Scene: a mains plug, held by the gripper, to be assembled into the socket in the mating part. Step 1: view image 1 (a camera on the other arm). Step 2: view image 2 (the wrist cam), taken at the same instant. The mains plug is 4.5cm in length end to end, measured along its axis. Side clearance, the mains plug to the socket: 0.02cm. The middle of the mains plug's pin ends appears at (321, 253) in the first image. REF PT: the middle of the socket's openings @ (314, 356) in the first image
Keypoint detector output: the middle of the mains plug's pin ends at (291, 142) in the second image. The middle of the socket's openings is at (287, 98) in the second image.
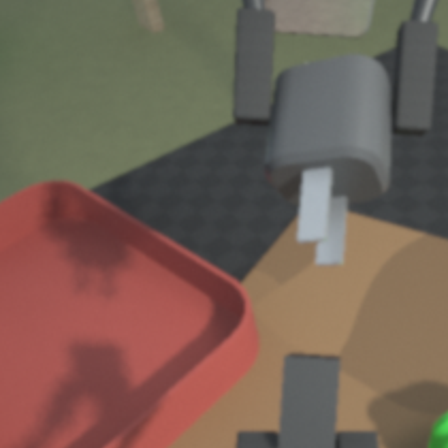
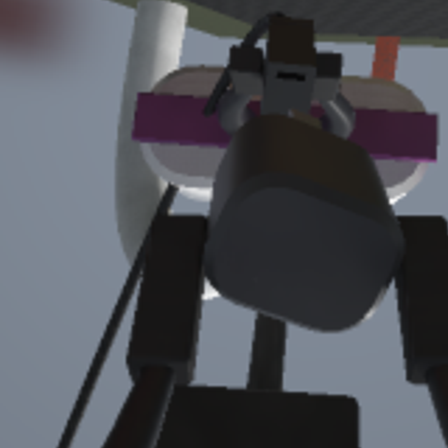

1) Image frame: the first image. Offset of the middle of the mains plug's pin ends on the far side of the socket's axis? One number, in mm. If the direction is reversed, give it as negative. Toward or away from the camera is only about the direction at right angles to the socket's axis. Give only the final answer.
4.9
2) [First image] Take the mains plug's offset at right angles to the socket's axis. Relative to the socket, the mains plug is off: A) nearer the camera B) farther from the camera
B
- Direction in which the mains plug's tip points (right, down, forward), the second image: [-0.07, -0.26, 0.96]
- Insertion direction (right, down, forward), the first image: [-0.06, 1.00, -0.02]
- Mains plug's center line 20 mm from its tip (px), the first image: (327, 176)
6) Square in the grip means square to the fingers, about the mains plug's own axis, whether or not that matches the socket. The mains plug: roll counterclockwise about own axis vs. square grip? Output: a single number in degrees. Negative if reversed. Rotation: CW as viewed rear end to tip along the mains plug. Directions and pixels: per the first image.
-23
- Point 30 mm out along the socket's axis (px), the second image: (289, 183)
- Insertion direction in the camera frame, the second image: [-0.03, -0.52, 0.85]
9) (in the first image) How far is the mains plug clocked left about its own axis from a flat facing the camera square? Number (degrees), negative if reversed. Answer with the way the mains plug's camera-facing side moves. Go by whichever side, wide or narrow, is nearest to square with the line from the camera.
20
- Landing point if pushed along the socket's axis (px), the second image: (289, 81)
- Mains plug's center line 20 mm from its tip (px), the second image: (296, 185)
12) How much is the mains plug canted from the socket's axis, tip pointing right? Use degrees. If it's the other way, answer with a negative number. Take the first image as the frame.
-1
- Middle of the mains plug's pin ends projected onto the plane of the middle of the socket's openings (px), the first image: (314, 355)
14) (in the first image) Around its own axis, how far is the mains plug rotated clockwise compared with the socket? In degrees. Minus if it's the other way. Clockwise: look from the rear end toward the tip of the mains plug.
17
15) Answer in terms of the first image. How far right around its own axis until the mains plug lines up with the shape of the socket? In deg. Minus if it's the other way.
17
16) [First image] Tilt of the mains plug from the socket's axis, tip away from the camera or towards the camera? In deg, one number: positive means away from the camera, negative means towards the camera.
-16
